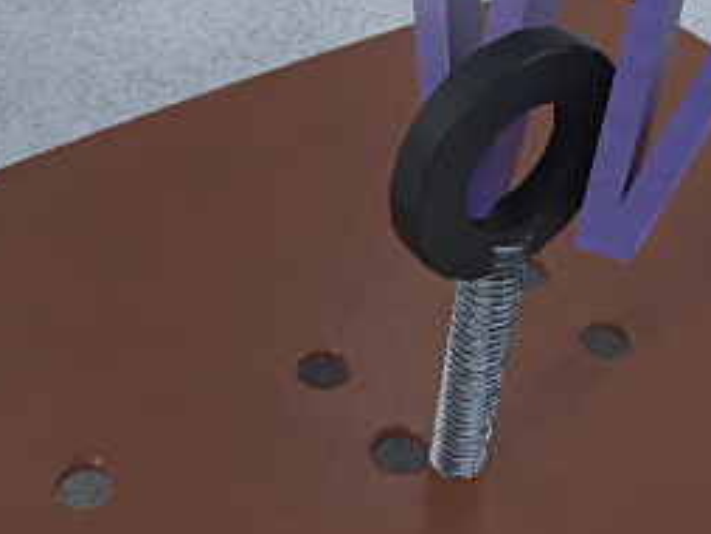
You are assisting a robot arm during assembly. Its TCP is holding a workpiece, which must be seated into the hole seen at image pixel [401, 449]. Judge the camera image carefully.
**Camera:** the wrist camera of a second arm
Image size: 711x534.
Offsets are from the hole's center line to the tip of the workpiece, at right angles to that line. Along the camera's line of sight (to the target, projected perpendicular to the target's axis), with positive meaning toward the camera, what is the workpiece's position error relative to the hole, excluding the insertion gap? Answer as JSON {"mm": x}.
{"mm": 0.8}
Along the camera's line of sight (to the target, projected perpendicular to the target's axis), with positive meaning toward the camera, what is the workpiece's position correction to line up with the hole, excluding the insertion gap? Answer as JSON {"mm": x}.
{"mm": -0.8}
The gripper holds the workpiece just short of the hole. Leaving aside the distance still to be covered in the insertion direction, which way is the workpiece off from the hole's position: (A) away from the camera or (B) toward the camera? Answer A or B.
B
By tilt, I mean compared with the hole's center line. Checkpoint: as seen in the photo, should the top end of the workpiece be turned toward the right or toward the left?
left
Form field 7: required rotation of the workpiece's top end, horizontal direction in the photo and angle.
Left, 2°
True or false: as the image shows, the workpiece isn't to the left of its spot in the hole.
True
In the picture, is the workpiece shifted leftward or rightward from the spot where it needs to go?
It's shifted rightward.
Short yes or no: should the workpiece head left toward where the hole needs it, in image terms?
Yes
